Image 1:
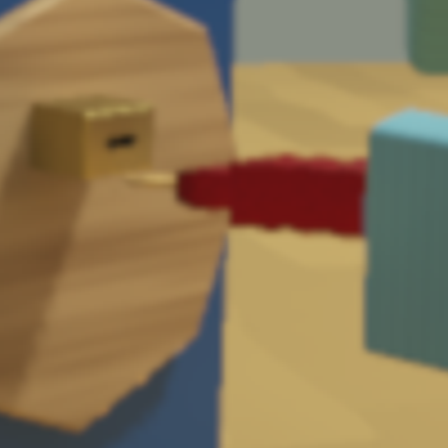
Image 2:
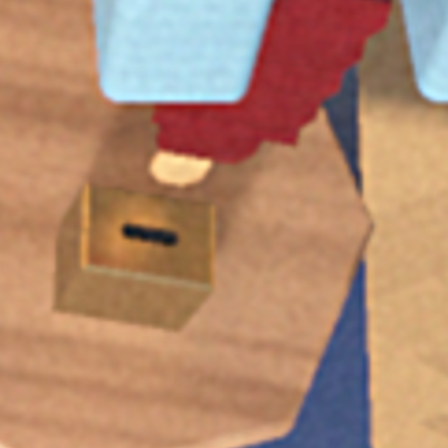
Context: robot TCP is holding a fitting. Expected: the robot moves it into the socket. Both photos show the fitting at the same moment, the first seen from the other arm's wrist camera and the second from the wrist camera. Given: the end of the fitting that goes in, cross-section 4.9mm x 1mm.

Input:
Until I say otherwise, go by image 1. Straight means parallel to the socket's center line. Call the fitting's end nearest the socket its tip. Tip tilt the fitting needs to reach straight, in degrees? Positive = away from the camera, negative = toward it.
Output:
+2.9°

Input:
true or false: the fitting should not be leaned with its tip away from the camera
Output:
false

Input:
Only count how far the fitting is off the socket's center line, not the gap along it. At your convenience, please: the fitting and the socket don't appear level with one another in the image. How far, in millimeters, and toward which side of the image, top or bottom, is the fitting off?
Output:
Toward the bottom, 4.5 mm

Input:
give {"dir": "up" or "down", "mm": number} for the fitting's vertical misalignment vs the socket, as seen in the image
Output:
{"dir": "down", "mm": 4.5}

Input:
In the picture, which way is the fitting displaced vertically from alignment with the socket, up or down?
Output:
Down

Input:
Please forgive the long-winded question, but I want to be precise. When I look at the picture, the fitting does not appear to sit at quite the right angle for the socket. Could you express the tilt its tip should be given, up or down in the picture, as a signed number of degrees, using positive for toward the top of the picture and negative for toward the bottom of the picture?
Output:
+5.8°
